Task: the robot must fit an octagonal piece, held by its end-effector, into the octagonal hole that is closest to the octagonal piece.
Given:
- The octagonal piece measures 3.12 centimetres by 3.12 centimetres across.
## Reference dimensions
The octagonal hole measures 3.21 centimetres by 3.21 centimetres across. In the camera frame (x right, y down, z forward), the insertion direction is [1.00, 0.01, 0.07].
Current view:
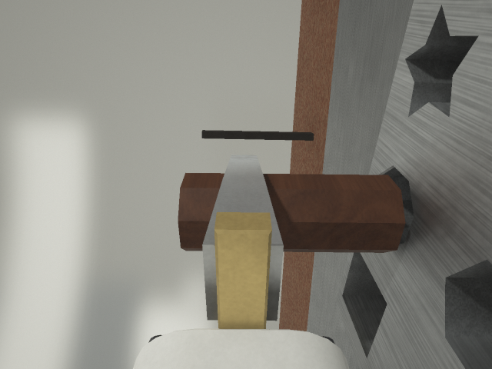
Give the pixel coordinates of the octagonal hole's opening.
(389, 207)

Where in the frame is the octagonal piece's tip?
(386, 214)

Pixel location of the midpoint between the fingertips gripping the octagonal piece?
(243, 196)

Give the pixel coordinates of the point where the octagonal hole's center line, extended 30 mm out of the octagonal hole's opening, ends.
(322, 206)

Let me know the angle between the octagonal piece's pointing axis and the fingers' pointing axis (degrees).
90 degrees

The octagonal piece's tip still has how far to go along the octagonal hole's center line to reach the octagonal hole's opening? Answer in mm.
3 mm

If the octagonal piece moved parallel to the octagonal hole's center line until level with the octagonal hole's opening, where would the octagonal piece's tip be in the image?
(392, 214)

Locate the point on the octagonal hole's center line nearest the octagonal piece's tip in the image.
(383, 207)

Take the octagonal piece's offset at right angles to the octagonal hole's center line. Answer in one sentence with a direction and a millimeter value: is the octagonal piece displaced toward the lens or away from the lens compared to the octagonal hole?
It is displaced 2 mm toward the lens.

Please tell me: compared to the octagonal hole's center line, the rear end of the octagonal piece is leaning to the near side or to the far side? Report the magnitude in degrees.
Far side, 4 degrees

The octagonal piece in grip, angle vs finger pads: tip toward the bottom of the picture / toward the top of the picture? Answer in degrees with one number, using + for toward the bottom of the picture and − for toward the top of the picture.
0

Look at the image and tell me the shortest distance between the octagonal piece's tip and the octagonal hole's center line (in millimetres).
4 mm

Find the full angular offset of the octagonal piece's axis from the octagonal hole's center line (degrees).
4 degrees
